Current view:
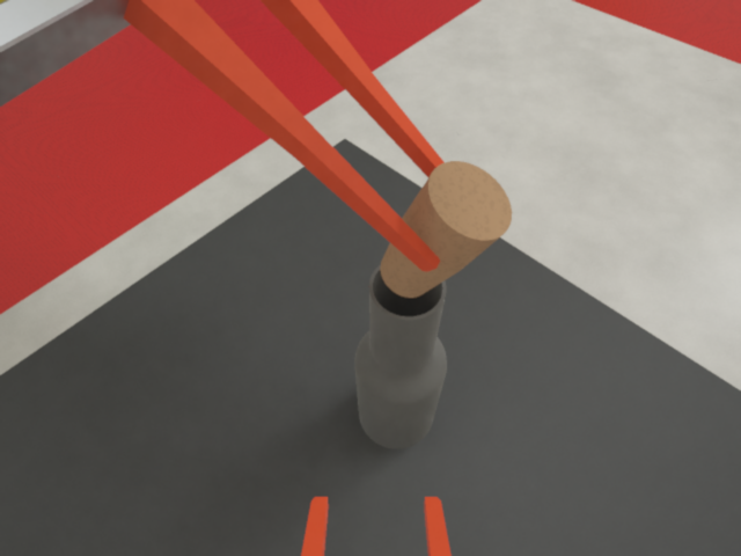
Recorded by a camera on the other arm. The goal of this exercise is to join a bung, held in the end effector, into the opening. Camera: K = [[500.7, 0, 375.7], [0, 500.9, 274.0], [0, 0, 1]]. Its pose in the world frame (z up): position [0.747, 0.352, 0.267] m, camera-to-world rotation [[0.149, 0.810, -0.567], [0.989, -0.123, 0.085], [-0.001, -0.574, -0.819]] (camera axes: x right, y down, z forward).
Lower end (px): (405, 272)
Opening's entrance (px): (407, 286)
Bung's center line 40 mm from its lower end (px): (465, 206)
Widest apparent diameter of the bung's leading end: 54 px
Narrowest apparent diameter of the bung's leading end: 43 px
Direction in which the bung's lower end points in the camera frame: [-0.35, 0.45, 0.82]
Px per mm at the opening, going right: 2.9
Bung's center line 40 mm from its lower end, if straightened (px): (412, 187)
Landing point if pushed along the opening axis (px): (404, 285)
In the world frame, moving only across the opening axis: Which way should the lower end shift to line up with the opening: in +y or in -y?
+y
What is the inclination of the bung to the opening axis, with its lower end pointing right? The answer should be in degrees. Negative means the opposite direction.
-21
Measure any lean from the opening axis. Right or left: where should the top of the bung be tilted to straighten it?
left
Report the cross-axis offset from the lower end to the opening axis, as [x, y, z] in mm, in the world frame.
[0.5, 0.9, 0.0]
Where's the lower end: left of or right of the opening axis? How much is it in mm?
Left, 1.0 mm
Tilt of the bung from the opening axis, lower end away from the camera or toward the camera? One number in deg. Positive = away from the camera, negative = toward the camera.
+4
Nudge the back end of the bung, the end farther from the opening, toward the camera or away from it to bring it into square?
Away from it
